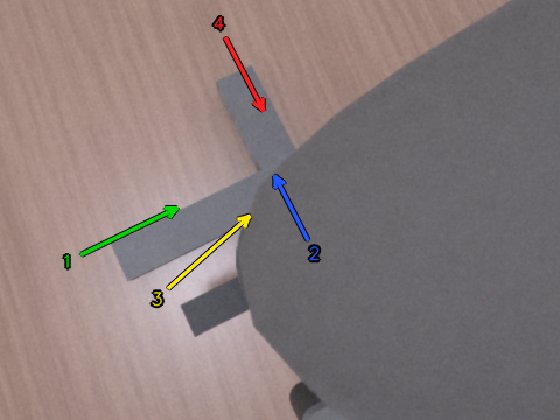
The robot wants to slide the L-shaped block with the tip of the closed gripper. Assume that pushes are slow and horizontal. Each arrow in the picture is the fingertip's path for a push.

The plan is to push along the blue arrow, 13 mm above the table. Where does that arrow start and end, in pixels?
From (307, 239) to (275, 176)

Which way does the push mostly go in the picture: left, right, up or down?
up

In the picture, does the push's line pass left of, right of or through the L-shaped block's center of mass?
Right of it

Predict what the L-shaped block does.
It slides, and turns counterclockwise by about 20° (seen from above).
